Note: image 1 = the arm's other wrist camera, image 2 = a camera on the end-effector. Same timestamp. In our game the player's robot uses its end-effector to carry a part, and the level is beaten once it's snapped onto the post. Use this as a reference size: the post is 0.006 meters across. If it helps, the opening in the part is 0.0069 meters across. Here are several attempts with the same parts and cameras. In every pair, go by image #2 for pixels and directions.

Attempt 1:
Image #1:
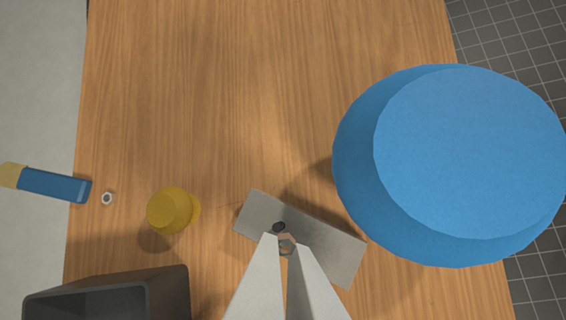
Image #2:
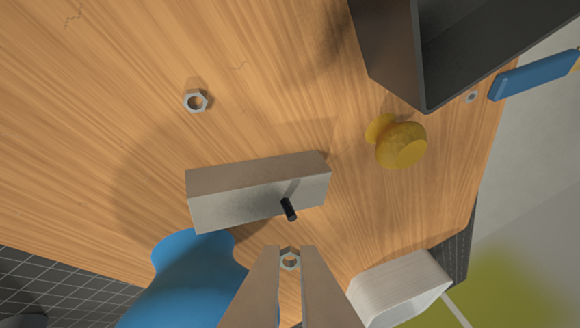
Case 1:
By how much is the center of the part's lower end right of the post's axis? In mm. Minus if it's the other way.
-8.8

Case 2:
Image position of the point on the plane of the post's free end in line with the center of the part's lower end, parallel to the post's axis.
(277, 222)

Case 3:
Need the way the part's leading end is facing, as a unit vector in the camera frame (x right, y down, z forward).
[-0.01, -0.31, 0.95]

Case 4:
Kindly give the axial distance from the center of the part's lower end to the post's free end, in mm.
20.6

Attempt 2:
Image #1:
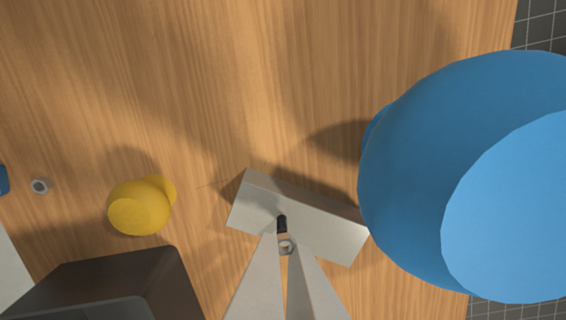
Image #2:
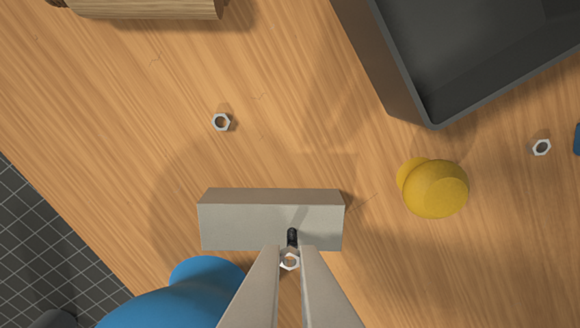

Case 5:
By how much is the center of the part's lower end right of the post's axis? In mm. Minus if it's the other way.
-1.2

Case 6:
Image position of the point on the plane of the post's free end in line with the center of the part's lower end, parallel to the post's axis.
(289, 247)

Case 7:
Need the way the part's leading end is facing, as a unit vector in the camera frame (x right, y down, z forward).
[0.05, -0.36, 0.93]

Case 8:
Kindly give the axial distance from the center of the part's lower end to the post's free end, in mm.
5.6

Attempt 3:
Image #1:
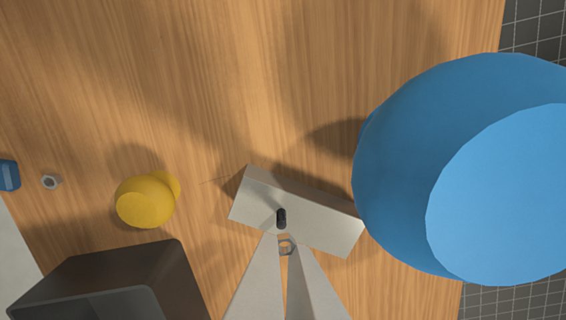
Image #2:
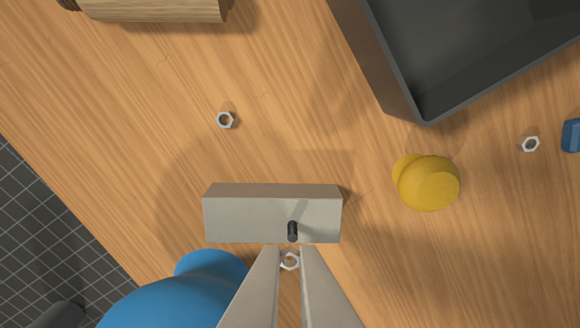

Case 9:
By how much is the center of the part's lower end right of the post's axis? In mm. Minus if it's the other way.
-1.6

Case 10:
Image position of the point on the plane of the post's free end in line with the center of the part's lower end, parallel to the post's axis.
(289, 238)

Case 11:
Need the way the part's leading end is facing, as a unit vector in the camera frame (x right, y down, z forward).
[0.03, -0.33, 0.94]

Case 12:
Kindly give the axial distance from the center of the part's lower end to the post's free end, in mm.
13.2

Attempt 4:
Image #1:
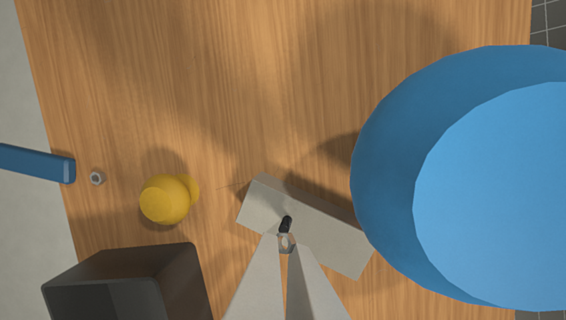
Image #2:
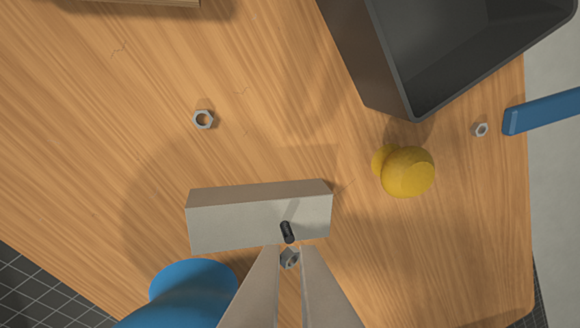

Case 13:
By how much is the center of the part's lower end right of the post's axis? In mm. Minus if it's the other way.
-3.9

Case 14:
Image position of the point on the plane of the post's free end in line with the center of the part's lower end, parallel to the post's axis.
(282, 241)

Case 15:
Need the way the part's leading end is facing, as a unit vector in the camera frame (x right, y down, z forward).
[-0.66, -0.42, 0.63]

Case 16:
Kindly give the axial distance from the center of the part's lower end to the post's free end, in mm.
9.7
